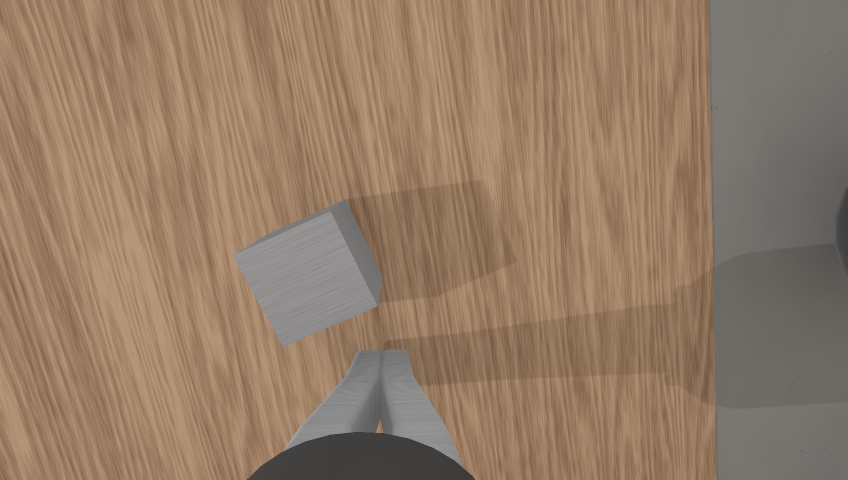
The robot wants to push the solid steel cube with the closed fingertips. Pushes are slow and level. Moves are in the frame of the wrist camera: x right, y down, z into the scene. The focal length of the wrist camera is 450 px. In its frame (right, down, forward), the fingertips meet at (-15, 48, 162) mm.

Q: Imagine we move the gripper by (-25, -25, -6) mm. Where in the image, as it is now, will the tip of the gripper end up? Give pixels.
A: (310, 305)

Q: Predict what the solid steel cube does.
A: It slides, and turns clockwise by about 25° (seen from above).

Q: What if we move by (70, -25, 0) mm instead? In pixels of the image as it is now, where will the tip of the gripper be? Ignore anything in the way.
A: (575, 304)
